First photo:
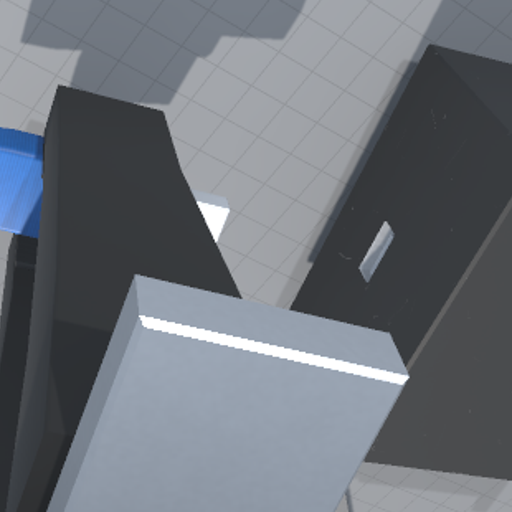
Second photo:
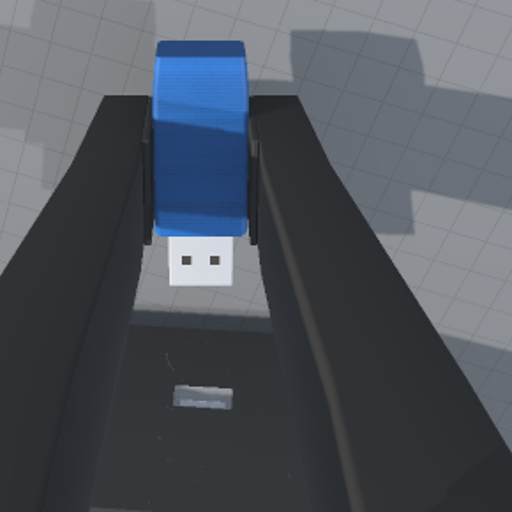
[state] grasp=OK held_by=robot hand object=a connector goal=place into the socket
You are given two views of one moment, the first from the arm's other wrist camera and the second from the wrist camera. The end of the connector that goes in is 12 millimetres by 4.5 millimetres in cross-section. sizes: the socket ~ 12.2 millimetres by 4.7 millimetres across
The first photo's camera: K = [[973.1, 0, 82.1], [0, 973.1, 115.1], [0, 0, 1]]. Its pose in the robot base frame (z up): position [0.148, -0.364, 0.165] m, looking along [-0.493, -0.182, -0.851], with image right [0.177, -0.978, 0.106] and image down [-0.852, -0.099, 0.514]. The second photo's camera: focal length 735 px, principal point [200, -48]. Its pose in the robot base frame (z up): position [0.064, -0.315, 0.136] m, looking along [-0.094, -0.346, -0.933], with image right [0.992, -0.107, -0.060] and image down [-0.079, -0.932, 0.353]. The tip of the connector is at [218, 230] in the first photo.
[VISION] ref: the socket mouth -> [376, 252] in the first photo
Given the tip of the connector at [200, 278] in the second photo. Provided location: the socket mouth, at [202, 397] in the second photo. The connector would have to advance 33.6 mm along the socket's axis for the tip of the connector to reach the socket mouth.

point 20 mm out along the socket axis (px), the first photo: [283, 234]
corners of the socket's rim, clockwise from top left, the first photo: [385, 219], [394, 235], [367, 283], [358, 268]
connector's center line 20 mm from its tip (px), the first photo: [114, 205]
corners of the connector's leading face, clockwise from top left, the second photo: [170, 270], [231, 270], [232, 286], [169, 286]
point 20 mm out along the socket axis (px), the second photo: [203, 325]
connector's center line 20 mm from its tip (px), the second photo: [200, 185]
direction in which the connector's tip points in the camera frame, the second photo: [0.00, 0.97, 0.24]
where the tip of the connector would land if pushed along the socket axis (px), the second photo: [199, 403]
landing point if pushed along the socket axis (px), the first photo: [377, 259]
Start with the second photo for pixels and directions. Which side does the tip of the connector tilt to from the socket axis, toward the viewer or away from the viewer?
toward
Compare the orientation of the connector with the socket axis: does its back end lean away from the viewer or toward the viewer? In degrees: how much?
6.7° away
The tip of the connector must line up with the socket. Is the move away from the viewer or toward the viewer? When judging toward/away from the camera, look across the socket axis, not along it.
away
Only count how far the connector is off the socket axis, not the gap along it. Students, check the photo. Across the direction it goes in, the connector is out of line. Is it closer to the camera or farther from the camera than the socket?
Closer
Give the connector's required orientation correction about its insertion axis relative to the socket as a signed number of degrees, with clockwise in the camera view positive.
3.4°
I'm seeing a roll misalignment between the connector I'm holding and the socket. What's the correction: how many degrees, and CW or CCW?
3.4° CW
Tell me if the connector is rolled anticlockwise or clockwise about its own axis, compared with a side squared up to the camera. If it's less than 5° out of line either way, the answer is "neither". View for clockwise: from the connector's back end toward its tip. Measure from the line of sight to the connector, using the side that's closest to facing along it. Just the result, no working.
neither
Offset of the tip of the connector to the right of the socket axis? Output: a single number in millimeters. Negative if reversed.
-0.7
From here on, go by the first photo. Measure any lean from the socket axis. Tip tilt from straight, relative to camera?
6.1° toward the camera.
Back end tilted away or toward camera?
away
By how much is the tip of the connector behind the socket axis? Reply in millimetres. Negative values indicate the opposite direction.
-0.9
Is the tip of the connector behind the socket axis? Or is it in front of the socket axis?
in front
